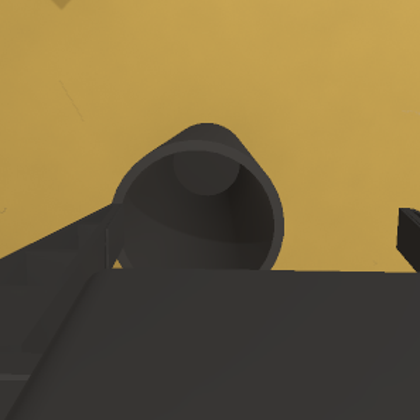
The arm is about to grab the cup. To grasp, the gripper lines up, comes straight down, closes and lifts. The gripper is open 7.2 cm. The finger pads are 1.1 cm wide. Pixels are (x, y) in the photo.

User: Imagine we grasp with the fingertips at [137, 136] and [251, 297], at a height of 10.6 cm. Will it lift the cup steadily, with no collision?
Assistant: Yes
